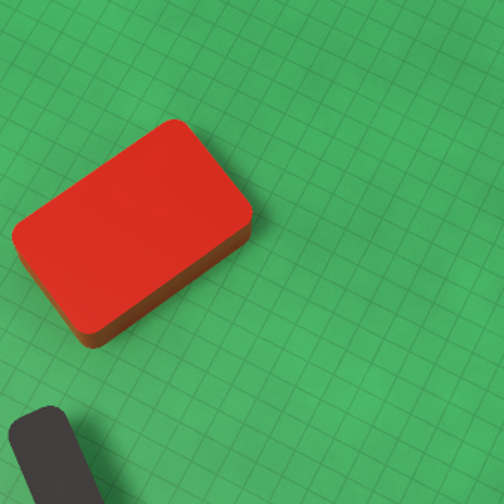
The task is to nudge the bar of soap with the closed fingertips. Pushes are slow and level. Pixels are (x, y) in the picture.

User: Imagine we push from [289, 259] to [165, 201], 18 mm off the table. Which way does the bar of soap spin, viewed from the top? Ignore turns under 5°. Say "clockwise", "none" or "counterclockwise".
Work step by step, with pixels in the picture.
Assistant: In the picture, it goes mostly left.
The center of mass is at [133, 233]. Projected to the push's height, it's at [133, 228].
The push's line passes above the center of mass.
Pushing left, above the center of mass, turns it counterclockwise.
Answer: counterclockwise
